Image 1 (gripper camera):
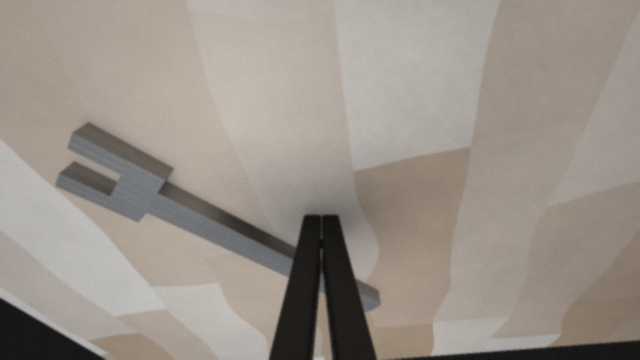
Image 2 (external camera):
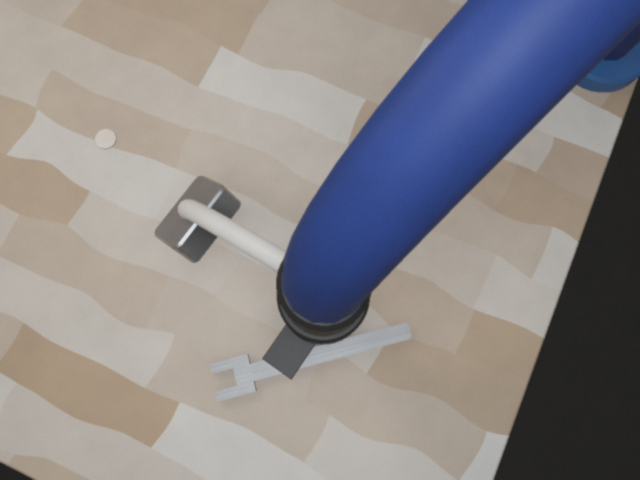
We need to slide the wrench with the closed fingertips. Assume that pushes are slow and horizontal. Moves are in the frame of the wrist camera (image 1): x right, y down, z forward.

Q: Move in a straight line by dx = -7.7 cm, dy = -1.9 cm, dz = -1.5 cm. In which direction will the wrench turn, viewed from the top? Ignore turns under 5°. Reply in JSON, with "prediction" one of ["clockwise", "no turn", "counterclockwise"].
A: {"prediction": "counterclockwise"}

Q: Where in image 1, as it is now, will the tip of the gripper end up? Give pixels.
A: (148, 193)

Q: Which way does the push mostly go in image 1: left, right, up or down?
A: left

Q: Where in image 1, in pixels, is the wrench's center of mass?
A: (245, 240)
